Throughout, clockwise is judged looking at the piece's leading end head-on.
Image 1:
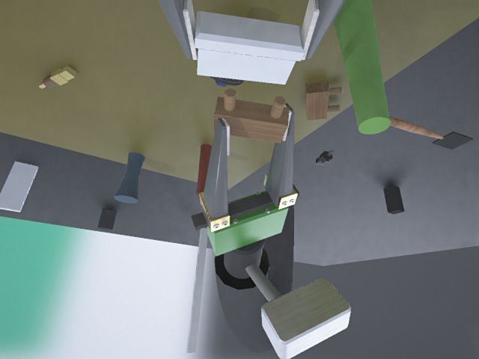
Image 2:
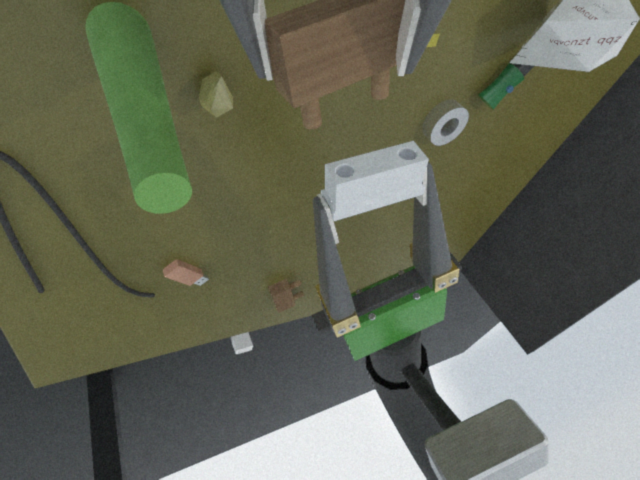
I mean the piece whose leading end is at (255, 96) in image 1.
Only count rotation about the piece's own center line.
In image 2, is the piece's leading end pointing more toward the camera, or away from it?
Away
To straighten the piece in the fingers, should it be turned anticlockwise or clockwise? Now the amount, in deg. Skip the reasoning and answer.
28° anticlockwise
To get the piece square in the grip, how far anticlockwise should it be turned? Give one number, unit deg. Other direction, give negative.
28
